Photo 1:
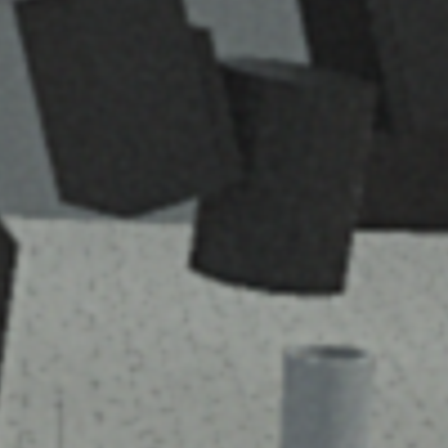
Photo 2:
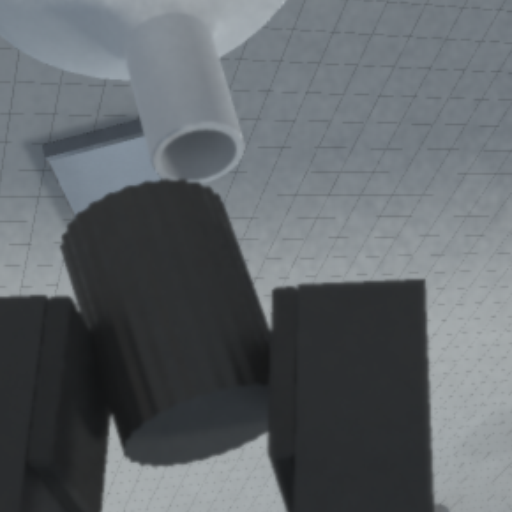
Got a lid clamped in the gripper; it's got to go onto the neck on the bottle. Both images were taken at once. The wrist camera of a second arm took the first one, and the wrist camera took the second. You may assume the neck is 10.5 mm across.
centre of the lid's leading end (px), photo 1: [266, 277]
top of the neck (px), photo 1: [330, 353]
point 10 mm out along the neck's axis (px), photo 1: [334, 267]
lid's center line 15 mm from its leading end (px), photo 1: [287, 147]
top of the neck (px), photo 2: [198, 155]
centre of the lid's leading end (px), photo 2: [143, 229]
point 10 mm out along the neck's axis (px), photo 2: [218, 228]
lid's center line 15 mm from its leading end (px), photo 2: [185, 352]
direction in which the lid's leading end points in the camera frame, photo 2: [-0.34, -0.88, 0.33]
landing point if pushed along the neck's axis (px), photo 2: [128, 164]
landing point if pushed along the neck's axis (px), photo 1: [263, 353]
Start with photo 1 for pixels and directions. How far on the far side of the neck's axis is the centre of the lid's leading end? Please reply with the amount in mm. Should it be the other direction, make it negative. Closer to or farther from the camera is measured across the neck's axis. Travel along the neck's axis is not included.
-2.3
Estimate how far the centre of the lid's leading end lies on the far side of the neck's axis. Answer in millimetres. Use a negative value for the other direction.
-2.3
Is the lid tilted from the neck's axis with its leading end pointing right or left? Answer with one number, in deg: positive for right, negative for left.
-6
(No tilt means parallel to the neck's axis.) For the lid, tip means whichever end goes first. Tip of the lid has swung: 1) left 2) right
1
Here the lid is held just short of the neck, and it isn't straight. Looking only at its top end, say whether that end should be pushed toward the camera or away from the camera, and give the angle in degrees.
Away from the camera, 2°
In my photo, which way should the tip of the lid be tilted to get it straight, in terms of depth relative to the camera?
Toward the camera
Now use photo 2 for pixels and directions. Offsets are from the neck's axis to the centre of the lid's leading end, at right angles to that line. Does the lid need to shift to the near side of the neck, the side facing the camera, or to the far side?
far
